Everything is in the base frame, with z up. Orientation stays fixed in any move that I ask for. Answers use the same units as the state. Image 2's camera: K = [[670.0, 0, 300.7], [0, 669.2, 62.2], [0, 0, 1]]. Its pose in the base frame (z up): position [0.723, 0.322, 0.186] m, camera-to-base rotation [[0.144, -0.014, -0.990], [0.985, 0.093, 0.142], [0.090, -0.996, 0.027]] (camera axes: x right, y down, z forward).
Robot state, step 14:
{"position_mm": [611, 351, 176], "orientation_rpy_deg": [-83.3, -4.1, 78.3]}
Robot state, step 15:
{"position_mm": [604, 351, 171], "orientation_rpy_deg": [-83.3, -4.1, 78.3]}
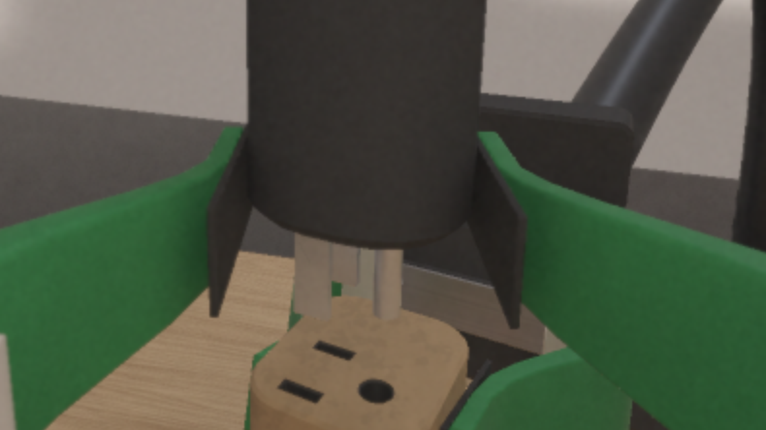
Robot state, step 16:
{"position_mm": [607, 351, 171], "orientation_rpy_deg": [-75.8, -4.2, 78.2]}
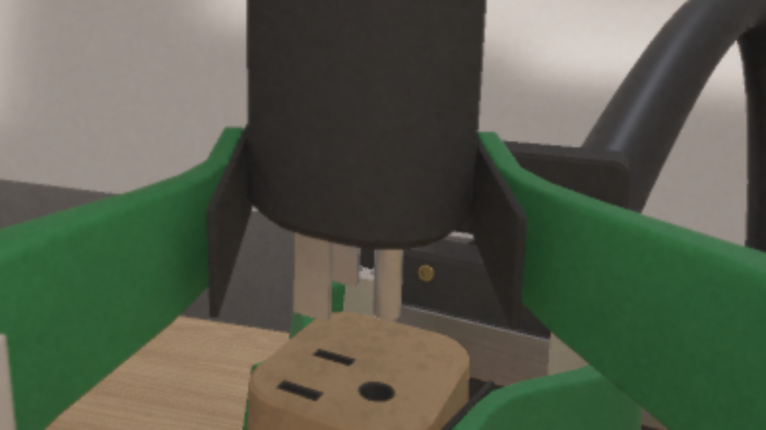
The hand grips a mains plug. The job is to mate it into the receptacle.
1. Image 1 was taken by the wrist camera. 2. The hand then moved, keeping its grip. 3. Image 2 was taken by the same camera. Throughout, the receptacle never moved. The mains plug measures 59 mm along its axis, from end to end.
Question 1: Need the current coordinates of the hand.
[607, 351, 171]
